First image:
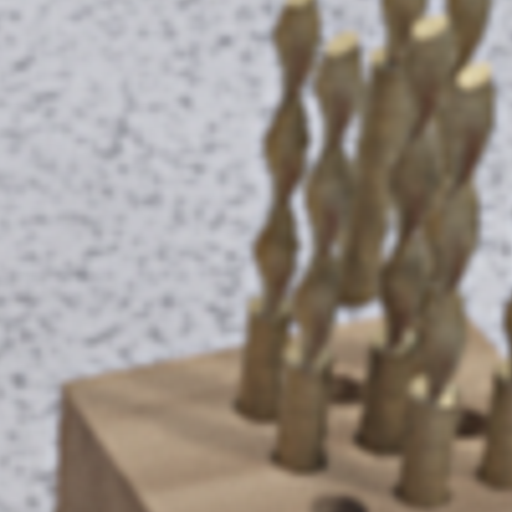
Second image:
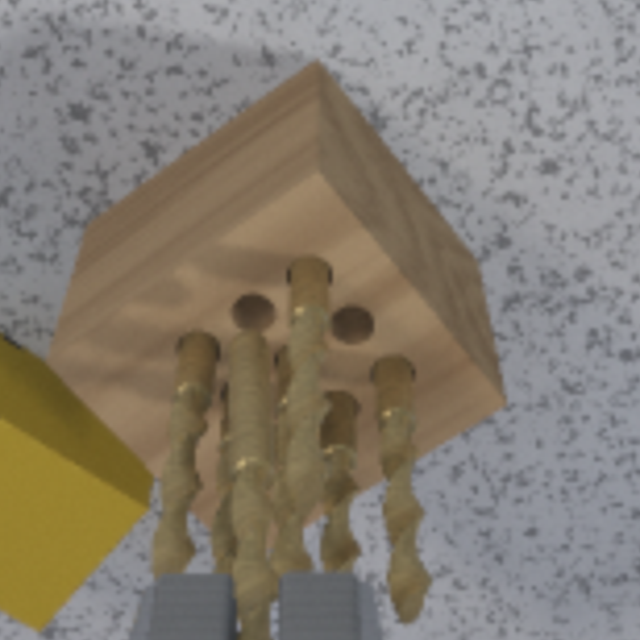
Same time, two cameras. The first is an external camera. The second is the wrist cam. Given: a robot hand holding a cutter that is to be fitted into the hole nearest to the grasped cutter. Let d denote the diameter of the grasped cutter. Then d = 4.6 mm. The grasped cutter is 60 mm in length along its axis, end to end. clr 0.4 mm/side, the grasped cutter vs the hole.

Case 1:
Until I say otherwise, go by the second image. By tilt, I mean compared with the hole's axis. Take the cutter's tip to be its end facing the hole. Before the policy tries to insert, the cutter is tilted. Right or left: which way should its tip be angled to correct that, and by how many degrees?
Right, 2.9 degrees
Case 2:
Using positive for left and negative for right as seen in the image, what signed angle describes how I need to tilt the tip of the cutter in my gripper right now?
-2.9°
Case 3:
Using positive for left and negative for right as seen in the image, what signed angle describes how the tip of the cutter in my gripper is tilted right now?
2.9°
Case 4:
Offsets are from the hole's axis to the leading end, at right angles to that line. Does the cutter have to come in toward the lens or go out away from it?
out
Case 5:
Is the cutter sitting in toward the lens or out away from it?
in
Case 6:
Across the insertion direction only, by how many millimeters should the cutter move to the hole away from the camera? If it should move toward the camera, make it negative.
+1.1 mm
